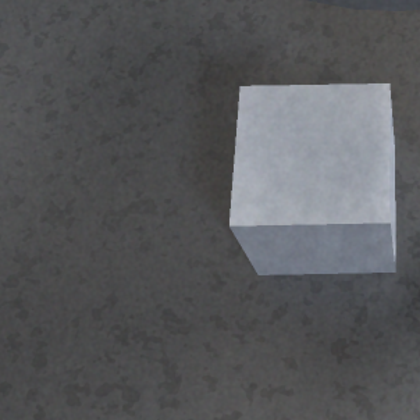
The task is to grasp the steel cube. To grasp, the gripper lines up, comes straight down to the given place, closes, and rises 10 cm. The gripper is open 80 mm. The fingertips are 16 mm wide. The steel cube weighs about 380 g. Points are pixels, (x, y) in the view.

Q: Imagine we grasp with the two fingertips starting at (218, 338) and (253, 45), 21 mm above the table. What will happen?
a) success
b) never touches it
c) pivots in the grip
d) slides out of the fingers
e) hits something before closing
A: a
